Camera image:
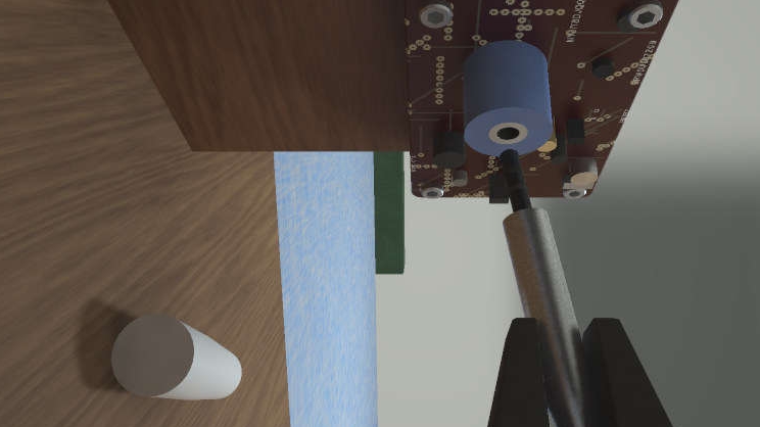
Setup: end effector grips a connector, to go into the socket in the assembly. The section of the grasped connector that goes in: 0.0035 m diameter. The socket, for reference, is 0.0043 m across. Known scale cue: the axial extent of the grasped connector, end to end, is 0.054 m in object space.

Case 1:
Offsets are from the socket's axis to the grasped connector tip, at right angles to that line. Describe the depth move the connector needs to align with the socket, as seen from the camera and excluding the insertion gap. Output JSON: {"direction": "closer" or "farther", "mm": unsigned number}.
{"direction": "closer", "mm": 1.1}

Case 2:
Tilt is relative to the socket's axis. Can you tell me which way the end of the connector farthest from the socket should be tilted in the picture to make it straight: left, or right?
Left

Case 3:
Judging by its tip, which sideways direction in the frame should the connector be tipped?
Right

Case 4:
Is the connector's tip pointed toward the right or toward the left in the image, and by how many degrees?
Toward the left, 9.6°

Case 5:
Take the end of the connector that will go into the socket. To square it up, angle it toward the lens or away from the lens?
Away from the lens

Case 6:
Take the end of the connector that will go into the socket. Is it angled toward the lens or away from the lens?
Toward the lens

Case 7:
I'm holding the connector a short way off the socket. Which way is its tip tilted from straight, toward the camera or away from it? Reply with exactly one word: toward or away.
toward
